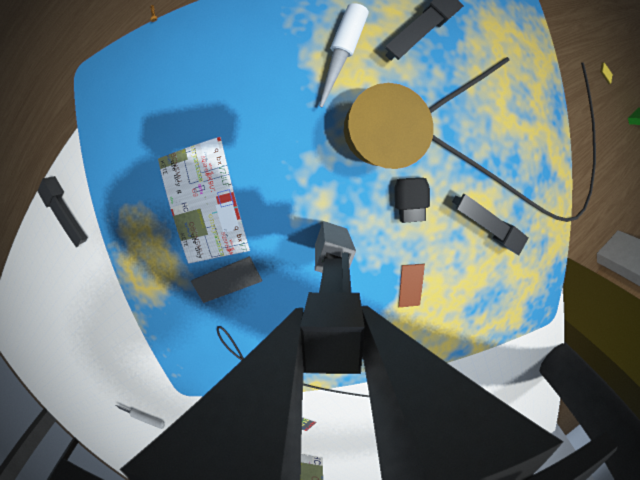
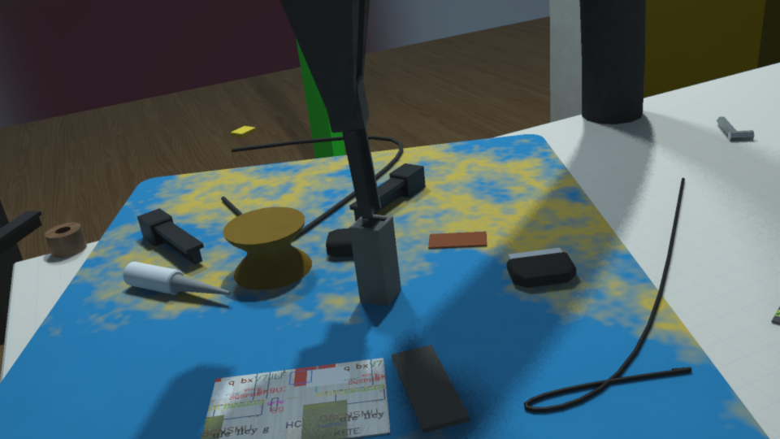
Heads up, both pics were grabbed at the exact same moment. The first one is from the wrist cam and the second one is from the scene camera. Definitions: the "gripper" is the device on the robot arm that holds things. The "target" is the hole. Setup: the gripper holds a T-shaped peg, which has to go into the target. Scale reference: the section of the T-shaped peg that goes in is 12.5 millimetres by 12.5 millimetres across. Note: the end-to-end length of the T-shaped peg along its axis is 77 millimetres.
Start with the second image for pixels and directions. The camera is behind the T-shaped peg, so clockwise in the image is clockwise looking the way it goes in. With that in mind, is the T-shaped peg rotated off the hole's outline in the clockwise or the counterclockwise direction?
It's rotated off in the counterclockwise direction.
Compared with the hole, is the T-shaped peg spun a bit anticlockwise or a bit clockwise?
anticlockwise
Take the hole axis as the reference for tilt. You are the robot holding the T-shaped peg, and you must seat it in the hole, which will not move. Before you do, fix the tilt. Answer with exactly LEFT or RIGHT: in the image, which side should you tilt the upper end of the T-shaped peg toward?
RIGHT
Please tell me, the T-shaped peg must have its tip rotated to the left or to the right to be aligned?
To the left.
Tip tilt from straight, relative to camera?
4.0° away from the camera.
